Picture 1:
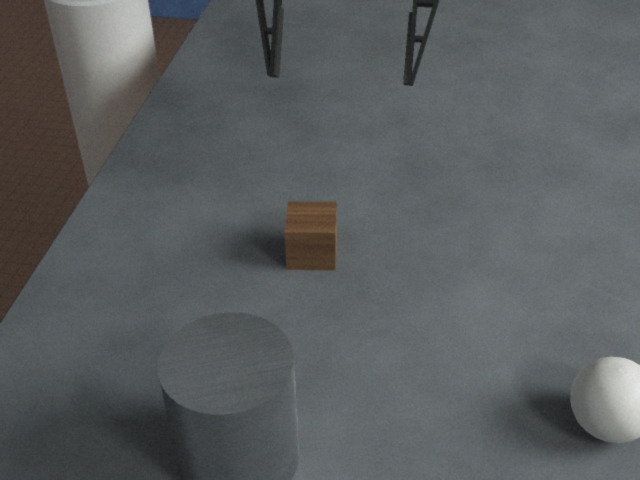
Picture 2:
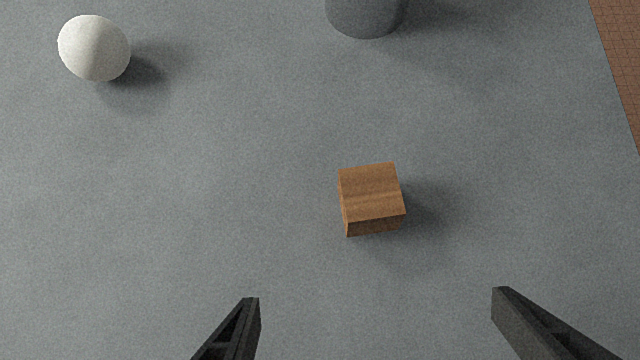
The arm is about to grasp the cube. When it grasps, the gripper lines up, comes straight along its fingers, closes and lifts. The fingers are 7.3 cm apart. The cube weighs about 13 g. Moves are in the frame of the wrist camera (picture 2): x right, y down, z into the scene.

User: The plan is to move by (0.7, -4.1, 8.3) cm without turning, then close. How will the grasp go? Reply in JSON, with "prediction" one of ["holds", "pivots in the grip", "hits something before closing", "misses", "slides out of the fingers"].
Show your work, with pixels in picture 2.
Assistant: Open fingertips: (296, 182) and (439, 175)
Their height above the table: 2.0 cm
Way in: clear.
The fingers overlap it by 1.4 cm from their tips.
Width at the pads: 2.9 cm
Once gripped, the pads press on it head-on.
Weight: about 13 g
Center of mass: (369, 200)
The pads can hold that.
Answer: {"prediction": "holds"}

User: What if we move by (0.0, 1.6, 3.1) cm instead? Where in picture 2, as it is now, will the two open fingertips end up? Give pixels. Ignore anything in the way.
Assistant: (271, 327) and (458, 319)
